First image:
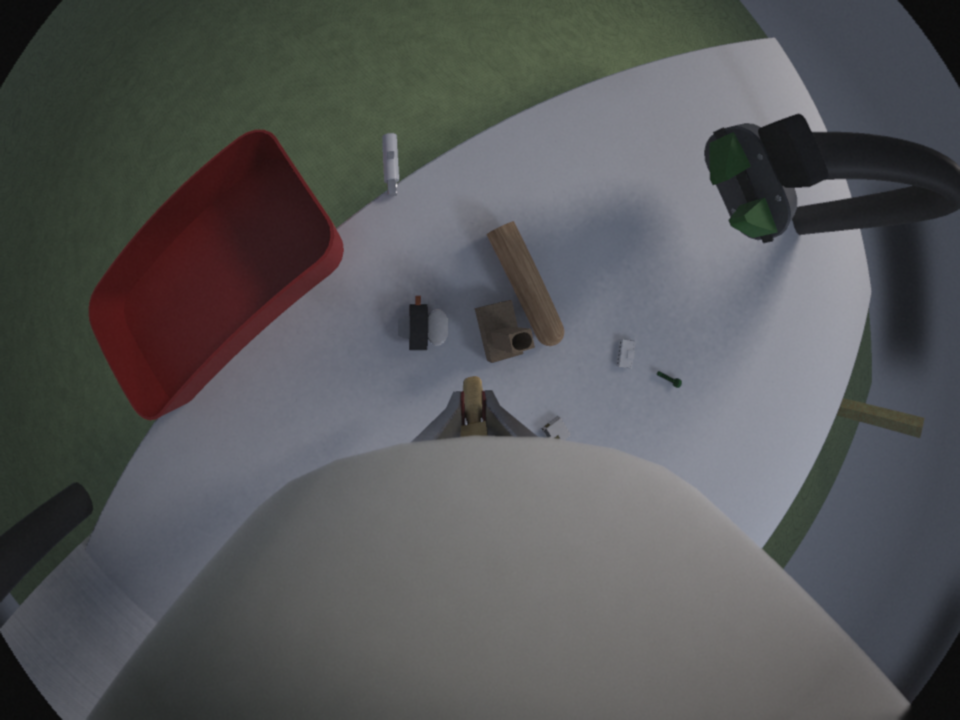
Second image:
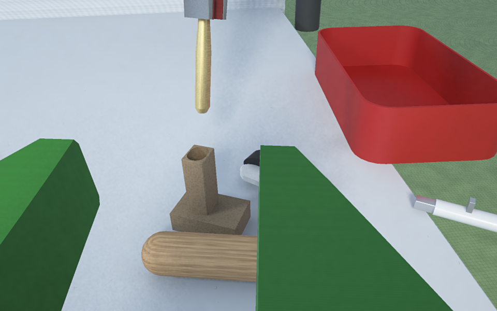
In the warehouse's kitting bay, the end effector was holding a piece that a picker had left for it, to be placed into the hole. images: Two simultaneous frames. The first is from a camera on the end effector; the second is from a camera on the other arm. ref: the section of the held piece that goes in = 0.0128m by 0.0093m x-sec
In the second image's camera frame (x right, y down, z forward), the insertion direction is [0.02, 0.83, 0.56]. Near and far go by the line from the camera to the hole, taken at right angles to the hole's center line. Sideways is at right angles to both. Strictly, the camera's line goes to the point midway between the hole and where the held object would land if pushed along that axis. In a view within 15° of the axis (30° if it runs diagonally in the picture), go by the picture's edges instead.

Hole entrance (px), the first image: (521, 341)
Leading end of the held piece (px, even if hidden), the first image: (472, 381)
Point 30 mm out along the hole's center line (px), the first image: (539, 344)
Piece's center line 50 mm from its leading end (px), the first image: (473, 403)
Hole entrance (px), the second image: (197, 153)
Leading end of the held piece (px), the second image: (202, 112)
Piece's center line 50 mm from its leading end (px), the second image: (203, 40)
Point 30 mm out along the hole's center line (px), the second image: (192, 110)
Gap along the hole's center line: 5 mm
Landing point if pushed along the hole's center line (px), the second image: (203, 118)
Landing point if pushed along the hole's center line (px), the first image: (470, 380)
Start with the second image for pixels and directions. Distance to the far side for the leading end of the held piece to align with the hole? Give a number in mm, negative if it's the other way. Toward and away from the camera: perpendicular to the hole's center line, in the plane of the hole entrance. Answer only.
-46
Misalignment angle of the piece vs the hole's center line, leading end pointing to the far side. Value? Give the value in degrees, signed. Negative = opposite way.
-12
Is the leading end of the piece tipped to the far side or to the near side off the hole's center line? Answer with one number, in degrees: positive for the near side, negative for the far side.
12
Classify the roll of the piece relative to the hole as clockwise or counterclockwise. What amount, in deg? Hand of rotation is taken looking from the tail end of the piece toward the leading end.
Clockwise, 2°
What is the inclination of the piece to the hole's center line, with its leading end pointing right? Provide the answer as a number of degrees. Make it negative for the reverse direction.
-7
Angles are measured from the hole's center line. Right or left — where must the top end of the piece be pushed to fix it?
It must be pushed to the left.
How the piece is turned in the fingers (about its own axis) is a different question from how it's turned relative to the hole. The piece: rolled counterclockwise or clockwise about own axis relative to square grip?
Counterclockwise
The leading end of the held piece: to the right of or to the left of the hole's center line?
Right
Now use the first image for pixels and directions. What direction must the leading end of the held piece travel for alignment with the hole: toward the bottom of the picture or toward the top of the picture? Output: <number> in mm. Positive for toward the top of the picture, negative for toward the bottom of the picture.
39
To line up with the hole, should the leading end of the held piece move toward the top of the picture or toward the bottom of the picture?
Up
